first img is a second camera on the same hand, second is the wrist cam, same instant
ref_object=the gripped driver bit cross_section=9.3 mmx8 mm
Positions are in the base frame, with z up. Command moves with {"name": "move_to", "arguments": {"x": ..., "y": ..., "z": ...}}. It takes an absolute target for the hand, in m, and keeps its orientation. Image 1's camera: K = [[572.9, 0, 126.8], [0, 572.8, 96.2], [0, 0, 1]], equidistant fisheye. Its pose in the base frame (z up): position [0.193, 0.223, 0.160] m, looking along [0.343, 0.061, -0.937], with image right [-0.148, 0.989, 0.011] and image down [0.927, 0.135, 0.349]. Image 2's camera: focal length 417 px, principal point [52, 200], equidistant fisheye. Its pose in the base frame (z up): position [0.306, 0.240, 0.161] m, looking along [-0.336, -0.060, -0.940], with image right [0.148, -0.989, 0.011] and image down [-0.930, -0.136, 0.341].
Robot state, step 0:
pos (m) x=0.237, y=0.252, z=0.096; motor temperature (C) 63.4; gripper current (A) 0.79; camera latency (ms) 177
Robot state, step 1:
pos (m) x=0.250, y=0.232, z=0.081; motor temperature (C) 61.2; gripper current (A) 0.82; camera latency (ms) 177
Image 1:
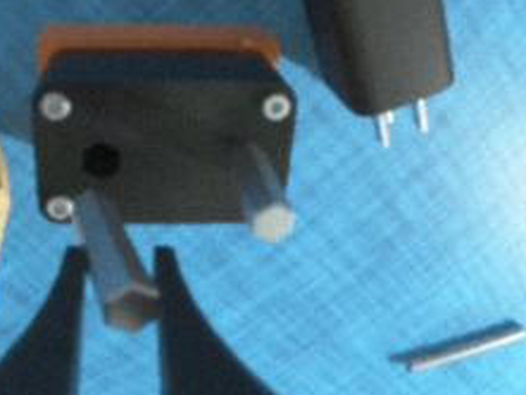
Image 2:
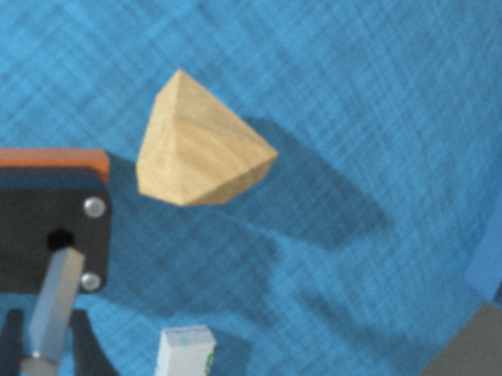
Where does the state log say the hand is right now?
x=0.250, y=0.232, z=0.081
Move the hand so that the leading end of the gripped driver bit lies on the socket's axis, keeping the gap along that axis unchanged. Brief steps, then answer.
Now at x=0.250, y=0.232, z=0.081
Move by x=-0.003, y=0.001, z=0.000
x: 0.250 - 0.003 = 0.247
y: 0.232 + 0.001 = 0.233
z: 0.081 + 0.000 = 0.081
Final answer: {"name": "move_to", "arguments": {"x": 0.247, "y": 0.233, "z": 0.081}}
